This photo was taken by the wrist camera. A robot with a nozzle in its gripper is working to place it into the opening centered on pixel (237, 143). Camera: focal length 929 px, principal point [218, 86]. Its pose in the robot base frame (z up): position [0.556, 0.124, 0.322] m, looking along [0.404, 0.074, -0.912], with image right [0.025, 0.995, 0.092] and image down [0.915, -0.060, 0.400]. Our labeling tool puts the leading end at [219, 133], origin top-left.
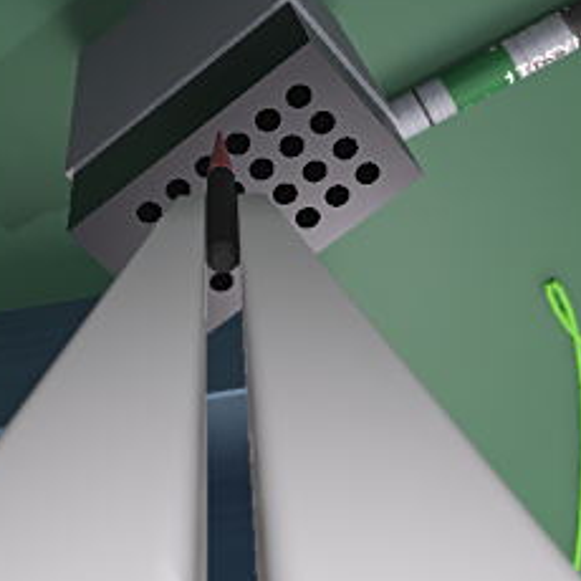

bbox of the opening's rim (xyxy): [224, 132, 250, 155]
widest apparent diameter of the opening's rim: 26 px
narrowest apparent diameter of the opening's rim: 23 px
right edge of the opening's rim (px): [250, 141]
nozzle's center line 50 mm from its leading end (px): [221, 217]
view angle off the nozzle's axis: 18 deg
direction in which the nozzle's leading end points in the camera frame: [-0.01, -0.26, 0.96]
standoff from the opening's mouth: 3 mm
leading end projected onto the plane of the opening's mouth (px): [218, 127]
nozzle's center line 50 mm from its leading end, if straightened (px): [244, 251]

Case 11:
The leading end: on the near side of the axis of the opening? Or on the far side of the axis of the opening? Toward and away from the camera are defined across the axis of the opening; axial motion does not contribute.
near side

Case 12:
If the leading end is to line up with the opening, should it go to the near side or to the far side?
far side

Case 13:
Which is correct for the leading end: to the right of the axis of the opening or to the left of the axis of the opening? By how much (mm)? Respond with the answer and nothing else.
left, 4 mm

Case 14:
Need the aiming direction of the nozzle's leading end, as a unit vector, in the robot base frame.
[0.15, 0.08, -0.99]

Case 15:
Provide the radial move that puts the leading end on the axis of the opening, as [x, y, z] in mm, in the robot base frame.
[4.9, 4.6, 0.0]

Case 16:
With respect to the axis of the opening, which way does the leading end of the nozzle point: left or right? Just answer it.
right

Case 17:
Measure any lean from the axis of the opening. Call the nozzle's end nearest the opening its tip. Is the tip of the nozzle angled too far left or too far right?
Too far right

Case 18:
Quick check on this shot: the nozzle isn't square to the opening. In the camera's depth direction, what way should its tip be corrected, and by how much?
Toward the camera, 9°

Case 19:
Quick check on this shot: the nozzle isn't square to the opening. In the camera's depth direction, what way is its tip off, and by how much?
Away from the camera, 9°

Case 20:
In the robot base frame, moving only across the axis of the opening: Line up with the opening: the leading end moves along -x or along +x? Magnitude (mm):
+x, 5 mm
